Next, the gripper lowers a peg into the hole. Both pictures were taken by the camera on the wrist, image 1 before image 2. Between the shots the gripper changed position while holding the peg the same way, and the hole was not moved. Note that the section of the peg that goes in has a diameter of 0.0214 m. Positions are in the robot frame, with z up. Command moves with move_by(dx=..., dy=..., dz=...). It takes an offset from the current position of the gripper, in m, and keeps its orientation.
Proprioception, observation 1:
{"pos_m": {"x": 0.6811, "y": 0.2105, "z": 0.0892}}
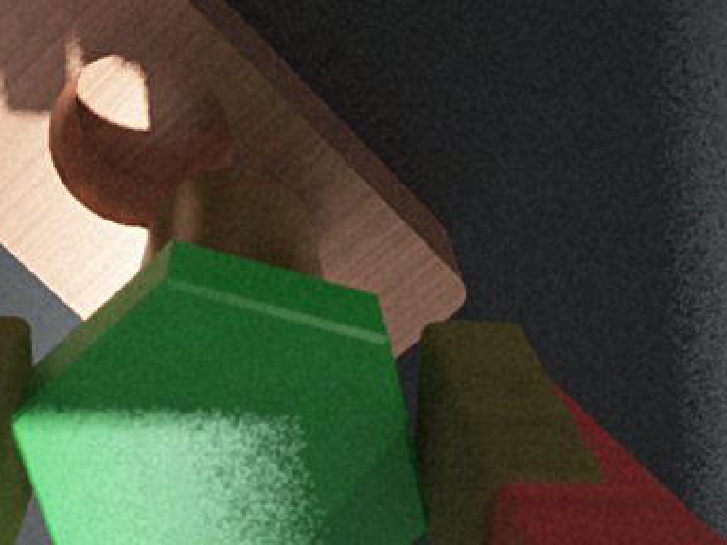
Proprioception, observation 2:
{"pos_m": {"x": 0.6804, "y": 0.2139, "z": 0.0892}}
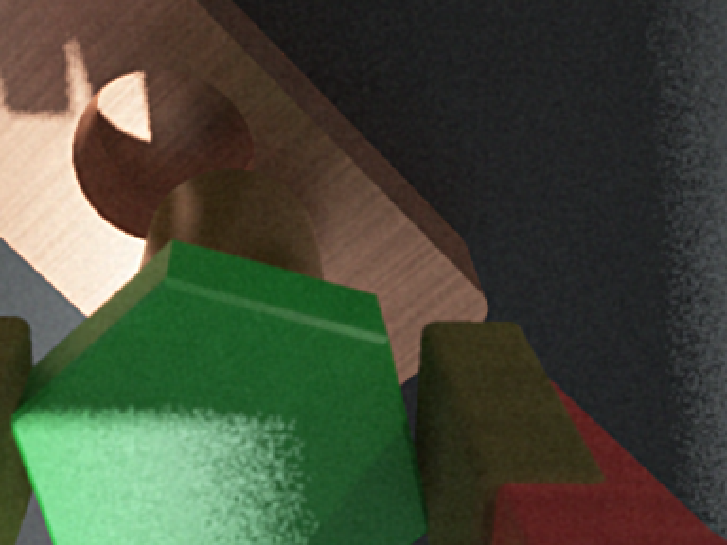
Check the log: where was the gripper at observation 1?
{"x": 0.6811, "y": 0.2105, "z": 0.0892}
